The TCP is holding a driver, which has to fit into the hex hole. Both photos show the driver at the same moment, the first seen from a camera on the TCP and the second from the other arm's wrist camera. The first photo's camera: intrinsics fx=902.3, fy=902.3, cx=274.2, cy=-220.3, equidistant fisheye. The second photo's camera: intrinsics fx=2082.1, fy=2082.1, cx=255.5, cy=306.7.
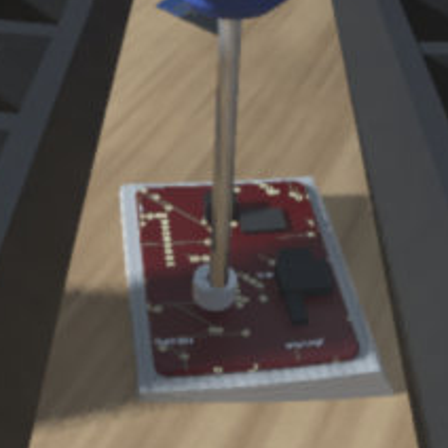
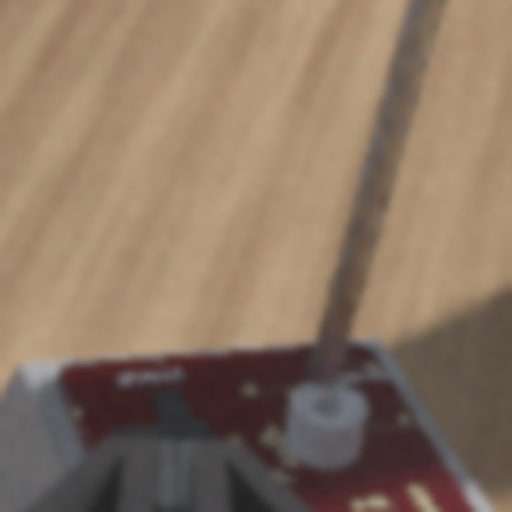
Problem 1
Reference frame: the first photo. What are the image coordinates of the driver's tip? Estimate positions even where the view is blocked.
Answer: (218, 283)
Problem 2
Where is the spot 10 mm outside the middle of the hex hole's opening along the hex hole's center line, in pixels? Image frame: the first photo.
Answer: (217, 244)
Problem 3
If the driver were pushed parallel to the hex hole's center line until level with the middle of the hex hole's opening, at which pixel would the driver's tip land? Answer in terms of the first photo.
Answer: (218, 288)
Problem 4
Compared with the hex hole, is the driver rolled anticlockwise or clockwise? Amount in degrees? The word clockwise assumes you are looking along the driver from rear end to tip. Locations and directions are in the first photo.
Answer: Hard to tell from this view: probably between 22 deg clockwise and 15 deg anticlockwise. I'd look again from closer, or from another side.
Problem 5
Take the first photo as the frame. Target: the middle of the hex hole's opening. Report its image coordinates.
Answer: (215, 277)
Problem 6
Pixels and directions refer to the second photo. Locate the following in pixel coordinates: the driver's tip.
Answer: (321, 377)
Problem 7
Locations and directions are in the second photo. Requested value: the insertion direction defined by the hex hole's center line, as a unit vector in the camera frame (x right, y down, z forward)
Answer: [-0.15, 0.82, 0.55]
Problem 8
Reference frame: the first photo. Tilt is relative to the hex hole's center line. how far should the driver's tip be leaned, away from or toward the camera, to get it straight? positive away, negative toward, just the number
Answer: +5°
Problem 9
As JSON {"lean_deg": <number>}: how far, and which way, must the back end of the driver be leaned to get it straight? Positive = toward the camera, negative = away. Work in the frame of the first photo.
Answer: {"lean_deg": 5}
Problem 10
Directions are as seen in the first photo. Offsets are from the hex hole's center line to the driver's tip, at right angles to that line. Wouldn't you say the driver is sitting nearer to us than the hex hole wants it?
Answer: Yes
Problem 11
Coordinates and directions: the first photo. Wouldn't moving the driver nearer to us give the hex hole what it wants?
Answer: No
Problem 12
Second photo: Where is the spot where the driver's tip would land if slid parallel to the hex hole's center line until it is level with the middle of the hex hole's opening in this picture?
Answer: (319, 388)
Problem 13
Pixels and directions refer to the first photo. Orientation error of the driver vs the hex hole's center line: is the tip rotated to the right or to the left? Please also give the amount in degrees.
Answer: right, 1 deg
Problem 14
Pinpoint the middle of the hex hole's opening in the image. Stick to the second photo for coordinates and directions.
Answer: (330, 404)
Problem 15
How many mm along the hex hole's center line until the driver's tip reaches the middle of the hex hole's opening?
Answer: 2 mm
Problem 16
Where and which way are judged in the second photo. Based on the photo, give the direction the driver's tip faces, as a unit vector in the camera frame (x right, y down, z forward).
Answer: [-0.19, 0.77, 0.61]
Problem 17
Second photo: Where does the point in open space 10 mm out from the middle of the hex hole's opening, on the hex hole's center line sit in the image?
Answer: (346, 330)
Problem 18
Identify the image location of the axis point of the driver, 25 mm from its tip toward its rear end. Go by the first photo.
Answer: (222, 185)
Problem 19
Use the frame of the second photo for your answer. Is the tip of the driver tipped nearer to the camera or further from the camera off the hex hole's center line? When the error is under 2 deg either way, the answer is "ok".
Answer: further
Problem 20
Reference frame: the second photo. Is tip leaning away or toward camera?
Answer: away
